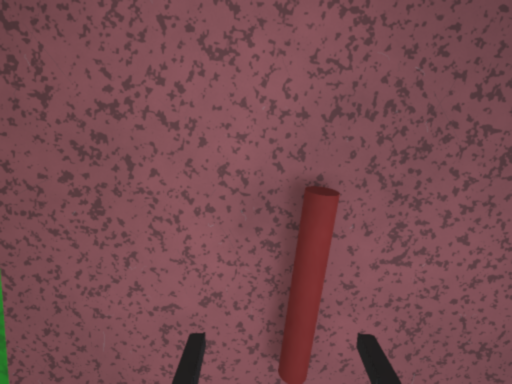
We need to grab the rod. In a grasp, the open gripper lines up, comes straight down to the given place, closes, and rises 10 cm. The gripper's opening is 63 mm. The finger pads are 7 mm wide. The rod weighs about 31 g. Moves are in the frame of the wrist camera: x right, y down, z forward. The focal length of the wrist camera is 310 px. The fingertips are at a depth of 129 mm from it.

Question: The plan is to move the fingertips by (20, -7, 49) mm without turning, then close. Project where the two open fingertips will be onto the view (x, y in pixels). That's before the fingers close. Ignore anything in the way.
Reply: (253, 287) and (363, 287)

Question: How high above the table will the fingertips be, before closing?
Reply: 15 mm

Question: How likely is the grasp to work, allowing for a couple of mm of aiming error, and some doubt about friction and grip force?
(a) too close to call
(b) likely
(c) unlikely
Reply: a

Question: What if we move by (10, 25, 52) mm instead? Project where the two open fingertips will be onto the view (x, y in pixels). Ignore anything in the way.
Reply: (236, 338) and (344, 339)

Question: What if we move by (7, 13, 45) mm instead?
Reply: (231, 325) and (343, 325)

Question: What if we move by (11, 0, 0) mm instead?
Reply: (231, 338) and (382, 339)

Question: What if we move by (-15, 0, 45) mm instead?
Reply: (192, 300) and (304, 301)

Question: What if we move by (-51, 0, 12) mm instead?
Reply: (98, 326) and (236, 326)
